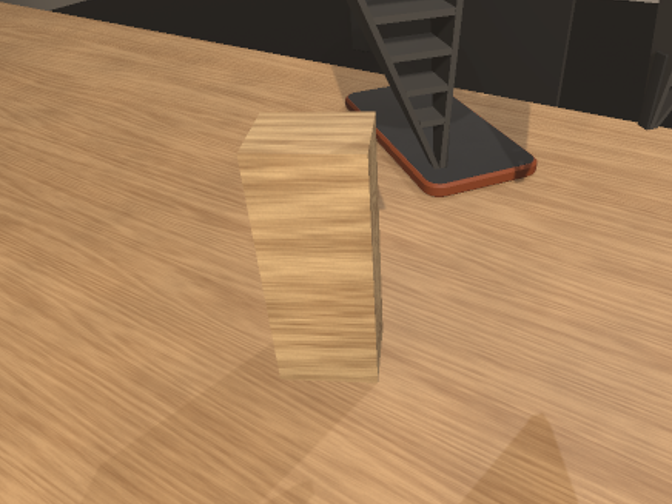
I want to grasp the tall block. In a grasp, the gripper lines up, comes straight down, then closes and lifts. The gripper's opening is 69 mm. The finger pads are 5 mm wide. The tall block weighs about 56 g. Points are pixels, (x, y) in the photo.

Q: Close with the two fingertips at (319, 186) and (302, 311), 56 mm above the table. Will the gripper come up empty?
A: No.
